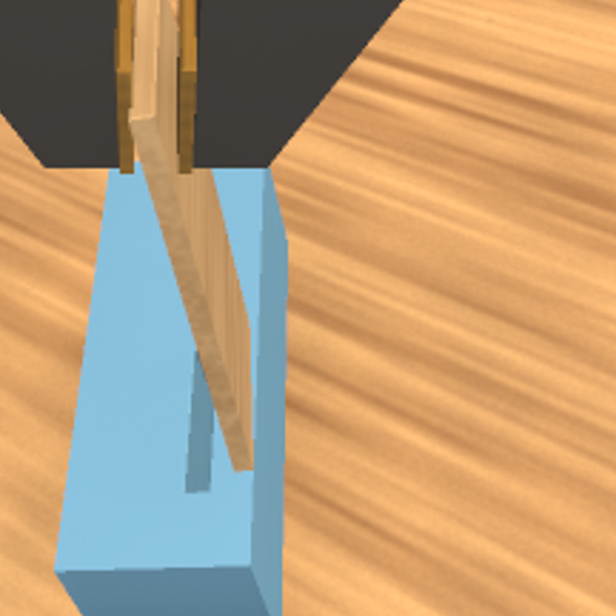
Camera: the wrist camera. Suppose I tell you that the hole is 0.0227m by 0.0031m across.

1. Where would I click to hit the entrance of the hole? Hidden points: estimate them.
(201, 417)

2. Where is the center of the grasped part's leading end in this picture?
(242, 396)

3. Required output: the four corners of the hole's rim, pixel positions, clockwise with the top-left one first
(194, 349), (216, 347), (208, 490), (184, 491)

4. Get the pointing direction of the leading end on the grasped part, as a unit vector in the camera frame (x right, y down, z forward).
[0.24, 0.64, 0.73]

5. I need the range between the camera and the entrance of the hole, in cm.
17.3 cm

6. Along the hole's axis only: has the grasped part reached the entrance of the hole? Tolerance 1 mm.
no

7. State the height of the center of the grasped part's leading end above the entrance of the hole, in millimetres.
12.1

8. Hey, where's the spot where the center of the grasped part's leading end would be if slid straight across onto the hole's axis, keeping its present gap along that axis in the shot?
(181, 364)

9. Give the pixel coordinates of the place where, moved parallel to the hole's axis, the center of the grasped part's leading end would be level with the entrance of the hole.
(259, 448)

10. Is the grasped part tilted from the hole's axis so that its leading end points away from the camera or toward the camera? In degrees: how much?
1 deg toward

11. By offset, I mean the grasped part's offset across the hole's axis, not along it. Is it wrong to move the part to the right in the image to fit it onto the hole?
Yes

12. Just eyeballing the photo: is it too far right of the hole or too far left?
It's too far right.

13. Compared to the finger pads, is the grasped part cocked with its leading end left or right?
right

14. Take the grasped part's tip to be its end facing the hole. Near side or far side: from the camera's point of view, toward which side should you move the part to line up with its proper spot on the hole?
Far side

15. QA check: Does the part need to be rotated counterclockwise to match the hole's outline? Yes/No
No

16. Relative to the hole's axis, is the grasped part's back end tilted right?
yes

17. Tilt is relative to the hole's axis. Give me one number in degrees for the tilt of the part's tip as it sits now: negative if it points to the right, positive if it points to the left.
+2°
